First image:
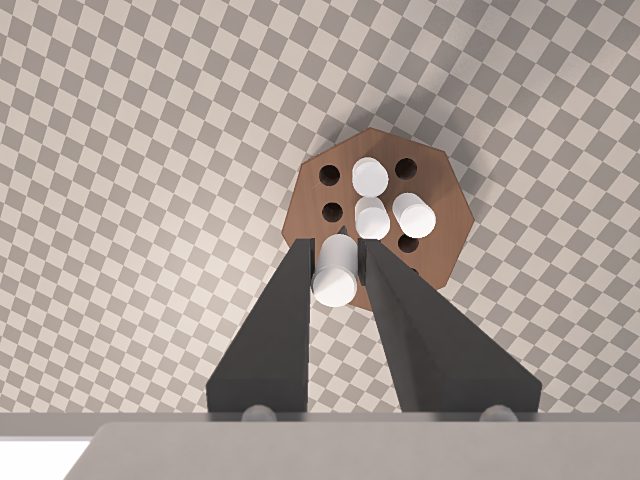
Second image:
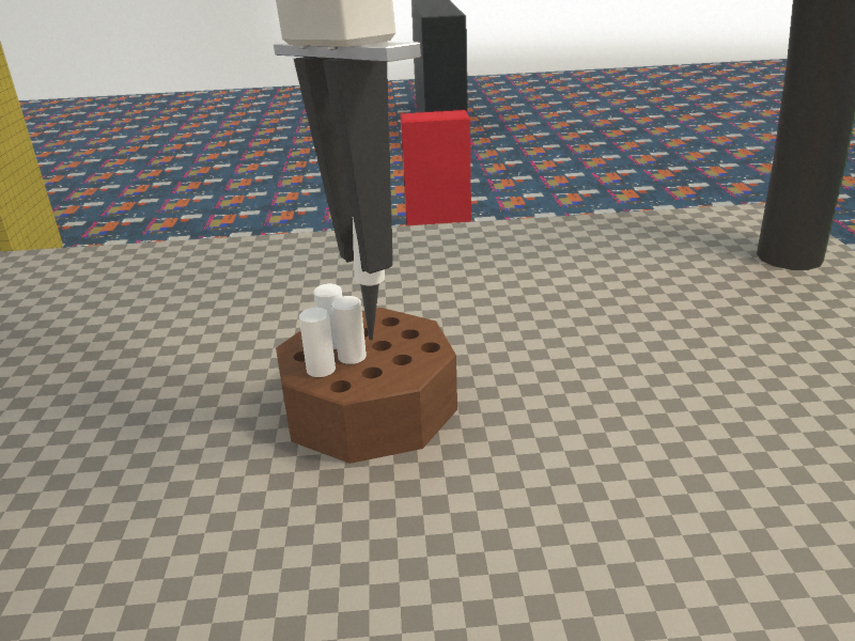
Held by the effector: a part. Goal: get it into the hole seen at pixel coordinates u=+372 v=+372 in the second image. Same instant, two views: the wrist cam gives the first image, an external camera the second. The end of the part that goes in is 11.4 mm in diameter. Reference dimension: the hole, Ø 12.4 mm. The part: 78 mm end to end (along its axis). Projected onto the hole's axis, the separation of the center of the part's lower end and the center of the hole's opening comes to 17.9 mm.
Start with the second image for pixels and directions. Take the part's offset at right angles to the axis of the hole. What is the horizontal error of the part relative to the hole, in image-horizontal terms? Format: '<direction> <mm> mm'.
right 1 mm
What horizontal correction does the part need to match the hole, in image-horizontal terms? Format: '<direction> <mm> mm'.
left 1 mm
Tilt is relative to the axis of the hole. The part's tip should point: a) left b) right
b
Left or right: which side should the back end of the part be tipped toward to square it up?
Left
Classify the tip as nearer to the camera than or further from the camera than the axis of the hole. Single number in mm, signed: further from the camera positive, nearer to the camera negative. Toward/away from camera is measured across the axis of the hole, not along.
+9
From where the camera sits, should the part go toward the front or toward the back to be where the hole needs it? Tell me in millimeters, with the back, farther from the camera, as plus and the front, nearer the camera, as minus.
-9 mm
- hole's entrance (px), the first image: [332, 212]
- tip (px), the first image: [344, 227]
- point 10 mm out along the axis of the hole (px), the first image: [331, 215]
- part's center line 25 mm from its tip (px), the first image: [341, 241]
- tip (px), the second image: [370, 339]
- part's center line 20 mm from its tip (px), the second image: [370, 309]
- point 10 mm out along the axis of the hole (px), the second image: [370, 358]
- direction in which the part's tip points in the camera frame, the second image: [-0.02, 0.88, 0.48]
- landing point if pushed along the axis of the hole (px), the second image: [373, 364]
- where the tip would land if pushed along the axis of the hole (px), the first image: [344, 220]
